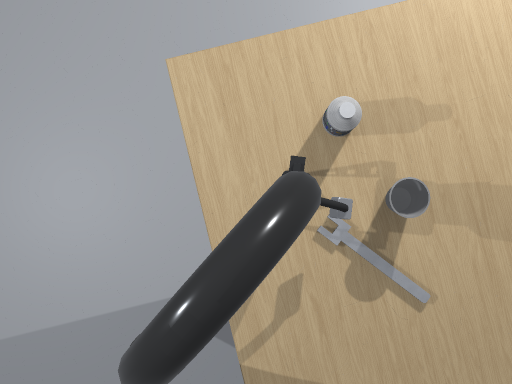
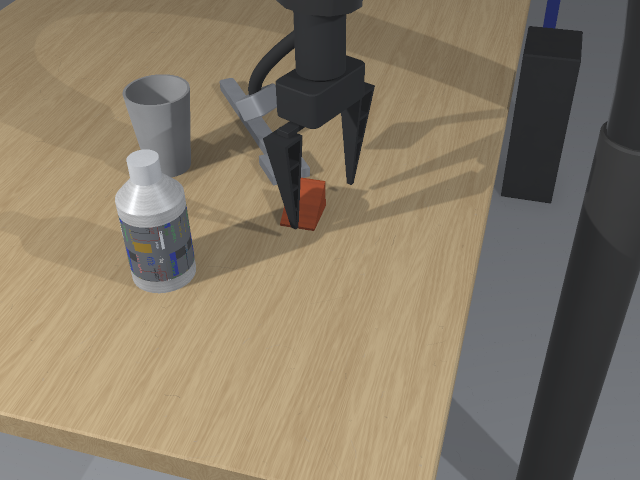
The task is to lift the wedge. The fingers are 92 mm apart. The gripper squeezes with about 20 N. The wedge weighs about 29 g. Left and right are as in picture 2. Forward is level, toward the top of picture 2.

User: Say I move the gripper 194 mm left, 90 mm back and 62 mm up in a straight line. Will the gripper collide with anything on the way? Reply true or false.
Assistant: true
